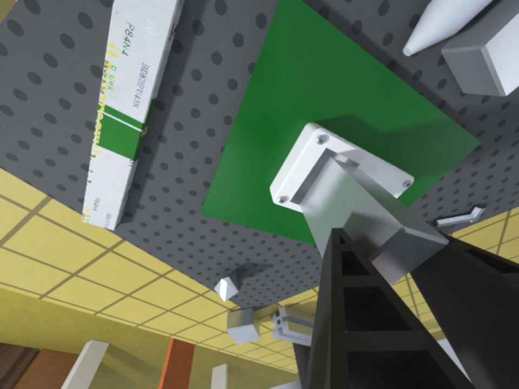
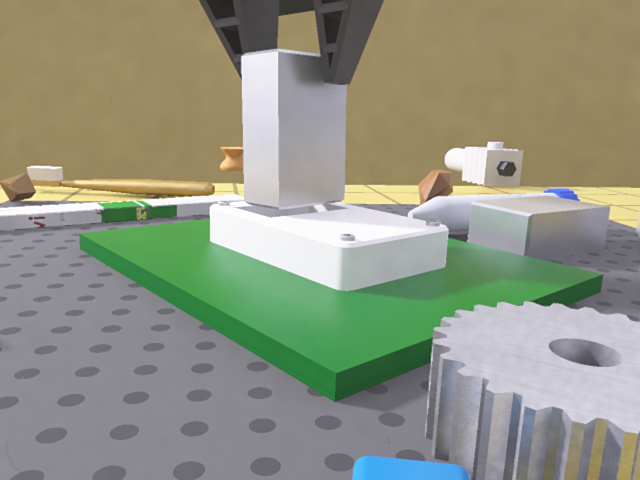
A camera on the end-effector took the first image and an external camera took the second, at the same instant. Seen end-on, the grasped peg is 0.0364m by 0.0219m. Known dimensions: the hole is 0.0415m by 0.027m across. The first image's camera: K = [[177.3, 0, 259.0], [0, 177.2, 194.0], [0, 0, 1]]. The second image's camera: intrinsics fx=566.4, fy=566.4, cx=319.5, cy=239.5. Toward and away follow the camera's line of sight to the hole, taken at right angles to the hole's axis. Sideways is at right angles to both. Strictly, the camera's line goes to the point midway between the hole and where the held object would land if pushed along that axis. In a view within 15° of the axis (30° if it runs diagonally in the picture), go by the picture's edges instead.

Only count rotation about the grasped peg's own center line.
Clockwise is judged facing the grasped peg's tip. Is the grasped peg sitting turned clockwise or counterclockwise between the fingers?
Counterclockwise
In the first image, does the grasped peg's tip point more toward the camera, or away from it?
Away
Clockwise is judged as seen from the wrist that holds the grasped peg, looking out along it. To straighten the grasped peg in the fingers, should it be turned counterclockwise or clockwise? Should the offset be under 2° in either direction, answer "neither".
Counterclockwise
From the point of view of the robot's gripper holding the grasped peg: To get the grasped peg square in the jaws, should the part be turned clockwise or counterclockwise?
Counterclockwise
